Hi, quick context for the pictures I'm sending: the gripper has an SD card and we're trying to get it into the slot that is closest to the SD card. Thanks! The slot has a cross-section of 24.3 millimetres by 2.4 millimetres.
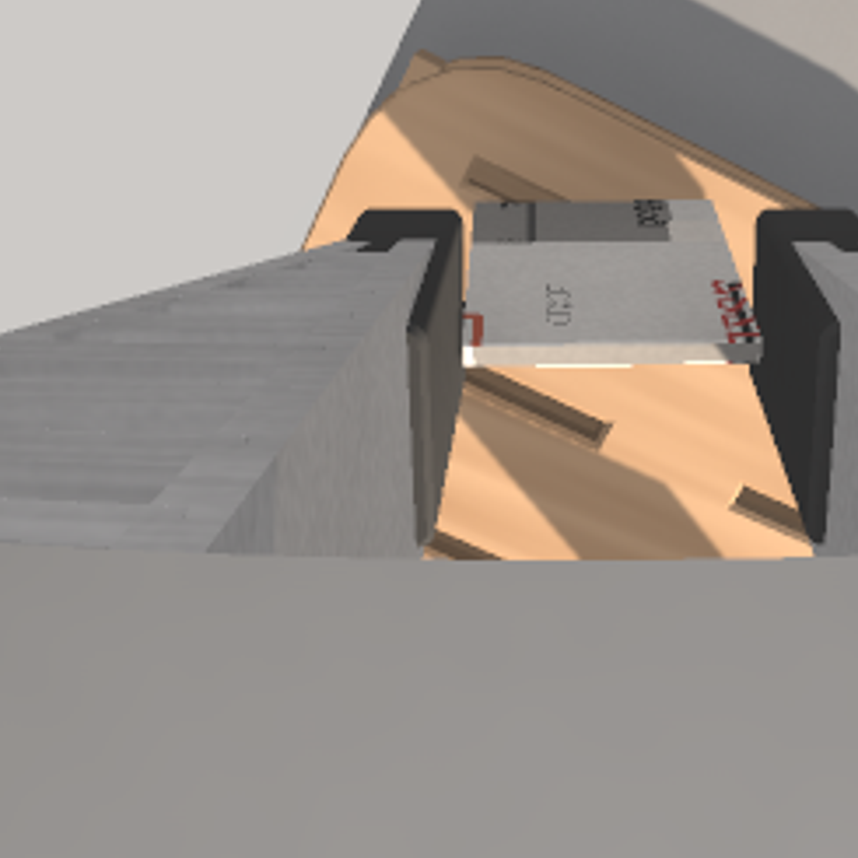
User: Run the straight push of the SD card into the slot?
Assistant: Not yet. Tilt the SD card's rear end 10° toward the top of the picture, pivoting on its leading end. Turn it 26° clockwise, as seen from its rear end. Move the SD card 1.4 mm to the left and 1.7 mm toward the bottom of the picture. Then slide it straight in.
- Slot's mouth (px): [580, 225]
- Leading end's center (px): [593, 209]
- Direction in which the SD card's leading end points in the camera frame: [-0.03, -0.40, 0.92]
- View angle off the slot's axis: 12°
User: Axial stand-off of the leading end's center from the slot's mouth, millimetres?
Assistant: Hard to tell from nearly end-on: about 0 to 13 mm. A side view would settle it.
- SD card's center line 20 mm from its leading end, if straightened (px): [603, 254]
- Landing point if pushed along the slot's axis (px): [593, 208]
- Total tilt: 10°
